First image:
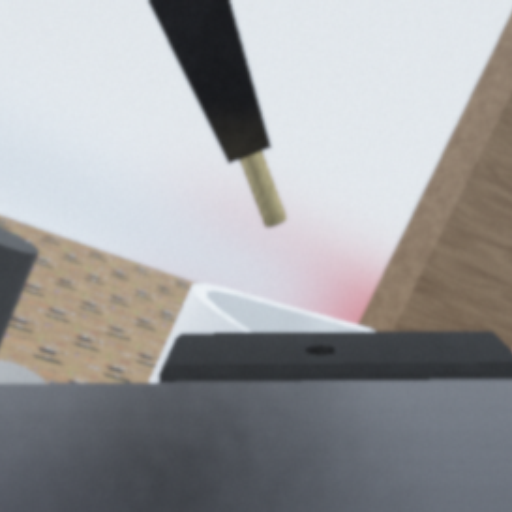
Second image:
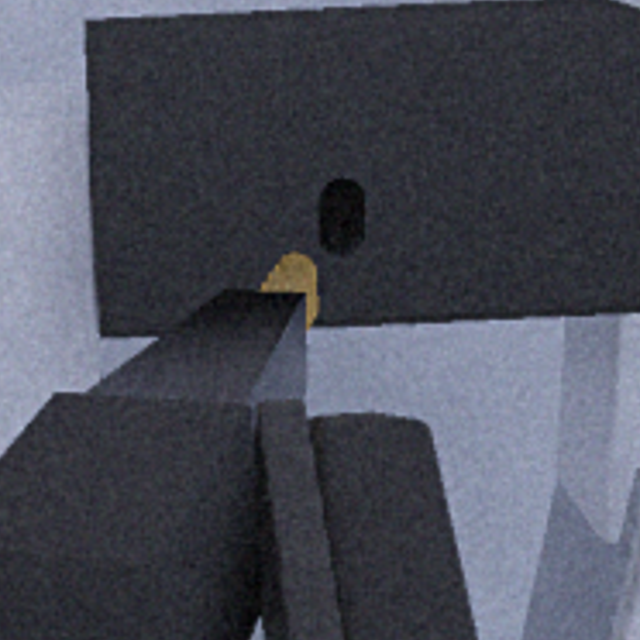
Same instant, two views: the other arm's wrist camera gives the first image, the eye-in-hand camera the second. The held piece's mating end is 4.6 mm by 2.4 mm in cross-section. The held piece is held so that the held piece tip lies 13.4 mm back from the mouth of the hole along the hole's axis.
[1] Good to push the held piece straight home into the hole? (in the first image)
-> Not yet. Swing the held piece's tail end 20° to the right and 7° away from the viewer, pivoting on its tip. Move the held piece 4.5 mm to the right and 1.2 mm away from the viewer. Then push it straight in.
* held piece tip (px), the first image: (276, 221)
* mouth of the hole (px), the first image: (320, 350)
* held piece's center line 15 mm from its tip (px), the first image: (220, 74)
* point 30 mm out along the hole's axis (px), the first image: (320, 47)
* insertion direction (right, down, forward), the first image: [0.00, 0.96, 0.27]
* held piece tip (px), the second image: (297, 289)
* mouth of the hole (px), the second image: (341, 217)
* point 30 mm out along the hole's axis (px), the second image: (430, 345)
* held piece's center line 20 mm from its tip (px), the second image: (203, 436)
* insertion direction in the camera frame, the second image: [-0.02, -0.38, 0.93]
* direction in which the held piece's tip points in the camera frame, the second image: [0.32, -0.48, 0.82]
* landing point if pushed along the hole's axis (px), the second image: (272, 238)
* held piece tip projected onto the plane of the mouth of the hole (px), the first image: (277, 352)
